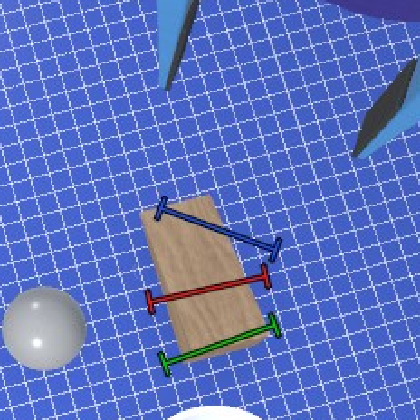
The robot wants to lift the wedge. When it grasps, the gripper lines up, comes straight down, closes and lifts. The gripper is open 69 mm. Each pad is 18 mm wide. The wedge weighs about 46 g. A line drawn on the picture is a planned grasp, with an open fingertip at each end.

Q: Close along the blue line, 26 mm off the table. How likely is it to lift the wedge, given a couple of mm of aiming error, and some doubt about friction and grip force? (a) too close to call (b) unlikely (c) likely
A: b
